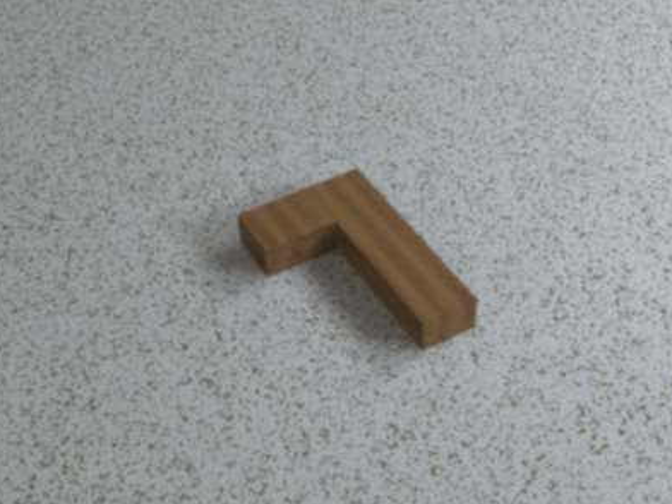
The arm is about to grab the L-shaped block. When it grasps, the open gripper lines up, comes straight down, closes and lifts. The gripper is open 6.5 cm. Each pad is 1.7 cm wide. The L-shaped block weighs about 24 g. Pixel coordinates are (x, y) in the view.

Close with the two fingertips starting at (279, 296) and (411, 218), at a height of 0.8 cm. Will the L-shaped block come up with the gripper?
Yes
